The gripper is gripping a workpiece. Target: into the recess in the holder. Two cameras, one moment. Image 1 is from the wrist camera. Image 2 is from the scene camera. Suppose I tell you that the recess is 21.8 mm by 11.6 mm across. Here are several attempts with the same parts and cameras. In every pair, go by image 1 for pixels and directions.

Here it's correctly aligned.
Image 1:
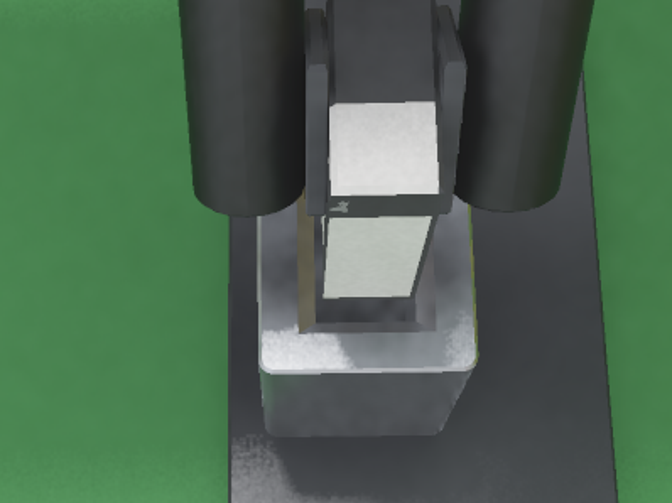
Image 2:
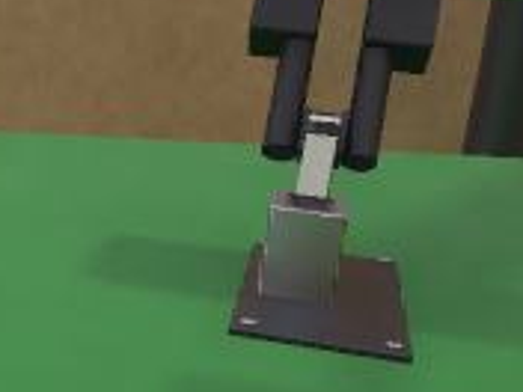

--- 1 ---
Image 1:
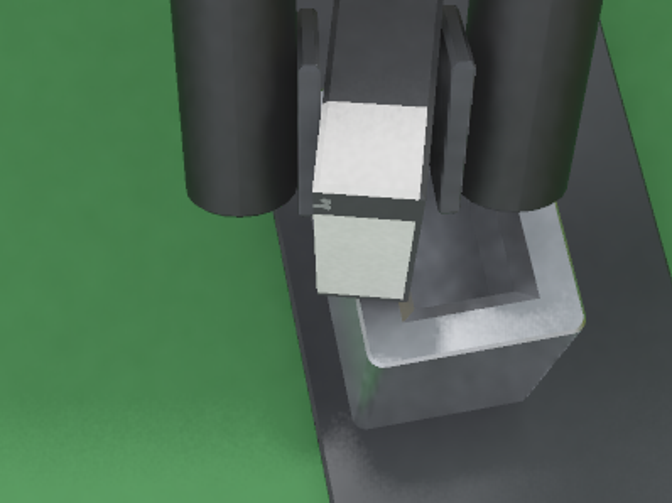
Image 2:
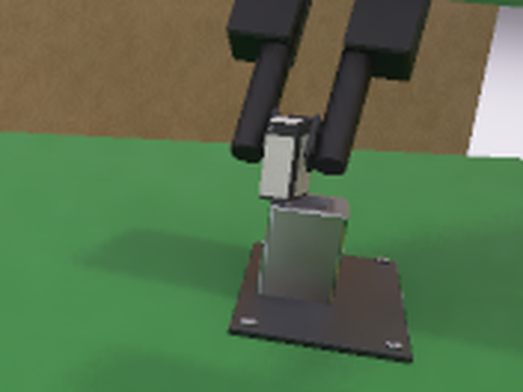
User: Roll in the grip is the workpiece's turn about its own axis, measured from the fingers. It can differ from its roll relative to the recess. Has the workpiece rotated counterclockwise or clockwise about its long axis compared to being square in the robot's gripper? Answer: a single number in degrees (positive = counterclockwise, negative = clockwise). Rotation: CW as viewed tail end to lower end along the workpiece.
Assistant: -7
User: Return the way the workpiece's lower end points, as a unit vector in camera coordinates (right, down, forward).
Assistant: [0.07, 0.22, 0.97]
